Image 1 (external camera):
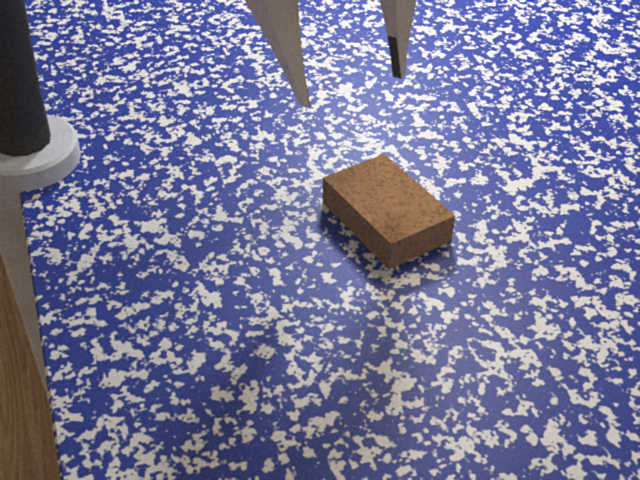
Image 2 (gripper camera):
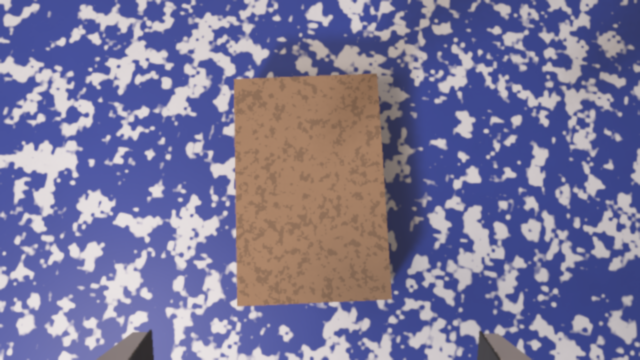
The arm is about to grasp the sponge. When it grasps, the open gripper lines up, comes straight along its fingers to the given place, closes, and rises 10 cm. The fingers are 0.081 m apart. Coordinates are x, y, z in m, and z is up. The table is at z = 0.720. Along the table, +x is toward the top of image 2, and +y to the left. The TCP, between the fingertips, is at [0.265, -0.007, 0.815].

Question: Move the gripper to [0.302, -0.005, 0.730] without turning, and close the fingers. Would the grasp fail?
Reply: No.
